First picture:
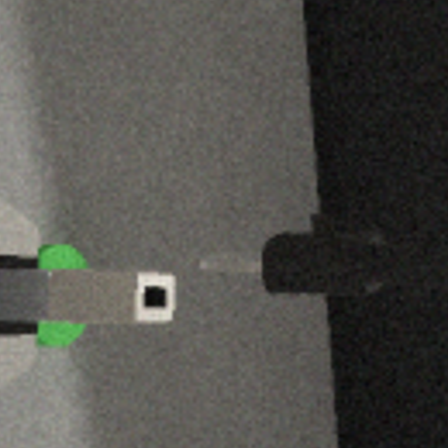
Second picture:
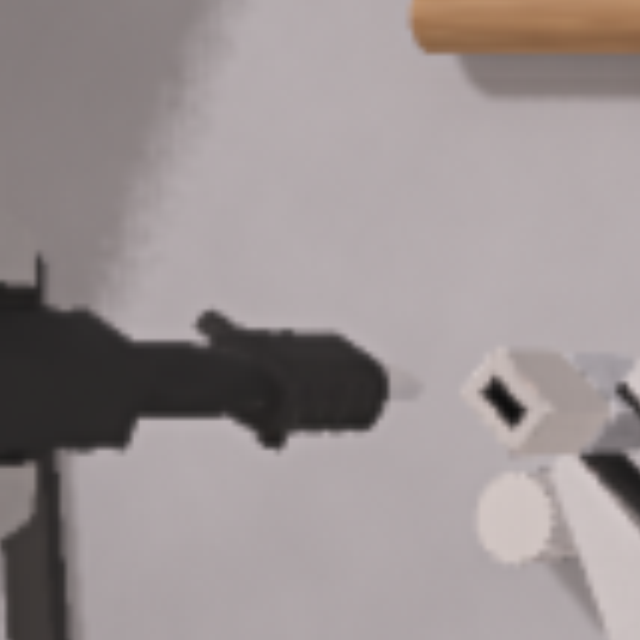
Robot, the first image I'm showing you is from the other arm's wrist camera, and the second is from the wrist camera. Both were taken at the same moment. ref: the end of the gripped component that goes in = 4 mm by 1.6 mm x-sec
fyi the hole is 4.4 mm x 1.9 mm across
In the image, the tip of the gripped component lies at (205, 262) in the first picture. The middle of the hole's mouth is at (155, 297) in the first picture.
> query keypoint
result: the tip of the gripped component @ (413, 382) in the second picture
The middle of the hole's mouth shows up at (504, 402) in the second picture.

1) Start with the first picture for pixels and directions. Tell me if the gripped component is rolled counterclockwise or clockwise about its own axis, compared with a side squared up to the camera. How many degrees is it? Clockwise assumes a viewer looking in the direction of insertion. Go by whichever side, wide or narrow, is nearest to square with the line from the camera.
Hard to tell from this view: probably between 19 degrees clockwise and 22 degrees counterclockwise. I'd look again from closer, or from another side.

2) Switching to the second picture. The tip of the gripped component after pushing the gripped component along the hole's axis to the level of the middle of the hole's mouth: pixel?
(429, 382)

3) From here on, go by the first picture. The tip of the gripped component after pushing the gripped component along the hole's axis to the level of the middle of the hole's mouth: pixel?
(188, 262)

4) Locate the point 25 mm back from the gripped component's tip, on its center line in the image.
(407, 263)

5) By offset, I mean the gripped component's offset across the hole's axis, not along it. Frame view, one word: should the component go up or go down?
down

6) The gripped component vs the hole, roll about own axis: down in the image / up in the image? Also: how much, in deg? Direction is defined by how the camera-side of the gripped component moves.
Hard to tell from this view: somewhere between 11 degrees up and 23 degrees down. I'd look again from closer, or from another side.

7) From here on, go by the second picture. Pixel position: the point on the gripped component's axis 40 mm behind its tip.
(34, 378)

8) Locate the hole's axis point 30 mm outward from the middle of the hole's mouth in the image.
(259, 403)

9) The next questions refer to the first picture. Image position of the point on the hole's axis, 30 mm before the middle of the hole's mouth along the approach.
(414, 300)

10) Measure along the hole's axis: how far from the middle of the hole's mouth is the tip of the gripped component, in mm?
2 mm

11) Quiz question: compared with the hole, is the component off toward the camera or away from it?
Away from it

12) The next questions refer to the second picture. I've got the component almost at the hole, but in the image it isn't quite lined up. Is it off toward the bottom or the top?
top

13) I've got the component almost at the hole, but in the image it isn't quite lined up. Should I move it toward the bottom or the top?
bottom
